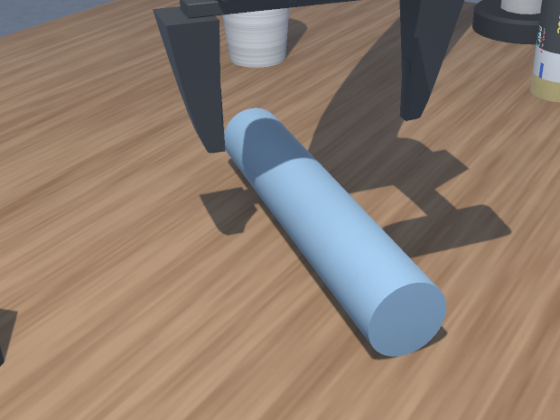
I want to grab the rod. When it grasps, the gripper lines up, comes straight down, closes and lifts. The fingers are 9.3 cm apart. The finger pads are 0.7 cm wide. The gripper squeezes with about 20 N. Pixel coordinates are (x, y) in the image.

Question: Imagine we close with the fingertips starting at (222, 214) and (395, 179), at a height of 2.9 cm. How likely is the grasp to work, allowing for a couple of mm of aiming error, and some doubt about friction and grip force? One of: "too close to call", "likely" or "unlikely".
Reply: too close to call
